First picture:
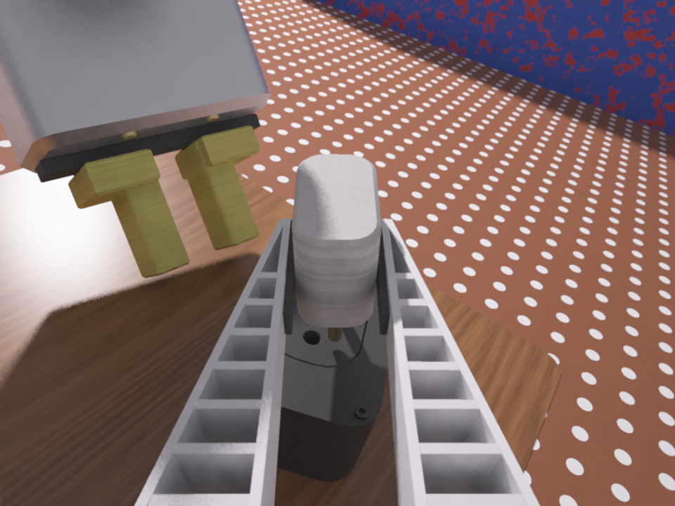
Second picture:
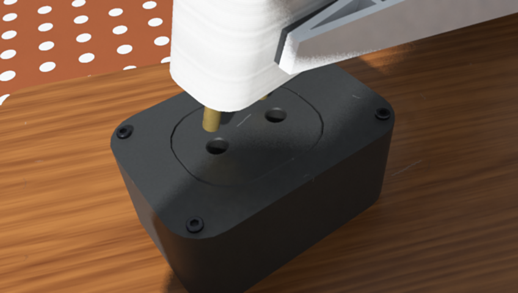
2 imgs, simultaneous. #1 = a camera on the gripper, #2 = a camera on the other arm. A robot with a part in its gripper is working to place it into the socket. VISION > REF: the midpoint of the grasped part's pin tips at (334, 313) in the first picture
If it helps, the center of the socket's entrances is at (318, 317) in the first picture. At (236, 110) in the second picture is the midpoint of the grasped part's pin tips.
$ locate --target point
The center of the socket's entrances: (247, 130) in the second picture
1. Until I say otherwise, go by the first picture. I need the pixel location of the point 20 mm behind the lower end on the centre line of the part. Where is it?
(335, 271)
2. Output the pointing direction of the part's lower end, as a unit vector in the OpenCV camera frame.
[-0.01, 0.71, 0.71]
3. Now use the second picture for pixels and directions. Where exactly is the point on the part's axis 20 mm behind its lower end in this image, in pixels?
(248, 52)
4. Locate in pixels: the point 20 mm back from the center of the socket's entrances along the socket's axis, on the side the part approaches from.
(241, 70)
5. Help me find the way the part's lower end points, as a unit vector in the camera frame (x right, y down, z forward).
[-0.18, 0.64, 0.75]
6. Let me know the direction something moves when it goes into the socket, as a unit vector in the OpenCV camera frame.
[0.05, 0.69, 0.73]
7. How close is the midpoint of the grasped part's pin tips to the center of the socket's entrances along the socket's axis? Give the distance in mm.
3.9 mm
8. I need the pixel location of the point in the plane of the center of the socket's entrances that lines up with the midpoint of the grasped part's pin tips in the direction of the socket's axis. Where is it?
(237, 121)
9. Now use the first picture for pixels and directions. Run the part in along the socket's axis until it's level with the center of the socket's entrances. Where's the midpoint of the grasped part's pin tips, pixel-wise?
(332, 321)
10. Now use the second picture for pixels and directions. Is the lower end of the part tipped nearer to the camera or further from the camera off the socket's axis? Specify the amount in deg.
further, 4°
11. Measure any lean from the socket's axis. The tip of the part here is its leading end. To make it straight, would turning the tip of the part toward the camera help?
Yes
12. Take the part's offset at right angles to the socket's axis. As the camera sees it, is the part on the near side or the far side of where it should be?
the far side
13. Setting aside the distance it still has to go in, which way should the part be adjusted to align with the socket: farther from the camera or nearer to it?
Nearer
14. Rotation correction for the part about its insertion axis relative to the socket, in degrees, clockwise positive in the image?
+12
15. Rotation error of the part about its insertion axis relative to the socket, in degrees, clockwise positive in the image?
-12
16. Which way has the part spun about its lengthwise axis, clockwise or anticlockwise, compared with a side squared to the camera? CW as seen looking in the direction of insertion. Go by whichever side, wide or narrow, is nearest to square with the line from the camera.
clockwise
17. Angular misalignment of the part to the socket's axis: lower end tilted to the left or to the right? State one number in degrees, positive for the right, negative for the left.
-13
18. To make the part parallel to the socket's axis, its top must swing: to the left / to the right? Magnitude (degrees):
left, 13°
